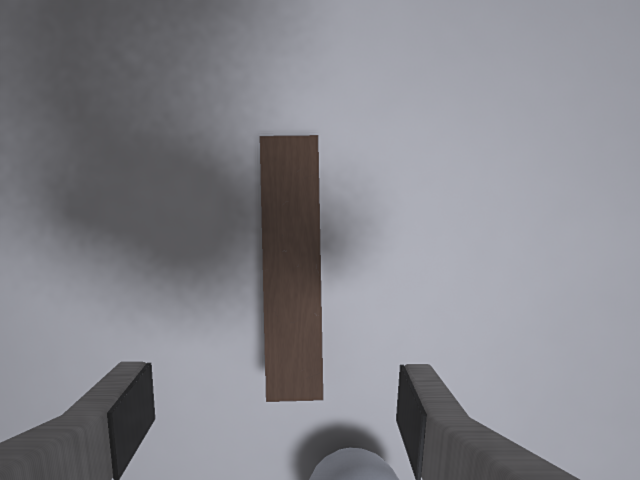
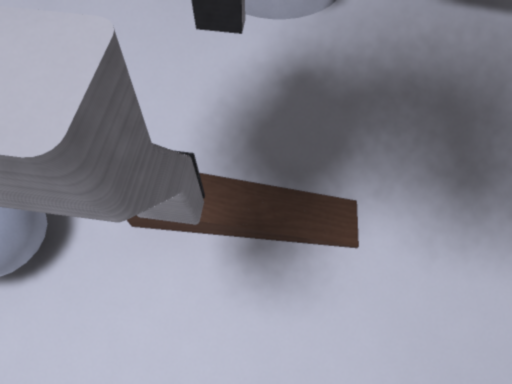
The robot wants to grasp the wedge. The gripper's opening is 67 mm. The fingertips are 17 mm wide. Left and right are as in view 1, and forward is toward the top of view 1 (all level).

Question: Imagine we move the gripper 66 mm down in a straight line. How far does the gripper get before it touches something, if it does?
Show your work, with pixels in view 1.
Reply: Path of the gripper's tip: (276, 391) to (289, 303)
Height above the table: 86 mm to 20 mm
Nothing is in the way.
Answer: All the way
